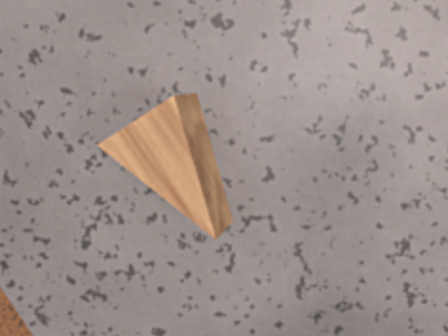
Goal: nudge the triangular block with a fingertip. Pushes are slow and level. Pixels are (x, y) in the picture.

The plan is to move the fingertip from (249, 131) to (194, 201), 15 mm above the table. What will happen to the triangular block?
It slides, and turns clockwise by about 40° (seen from above).
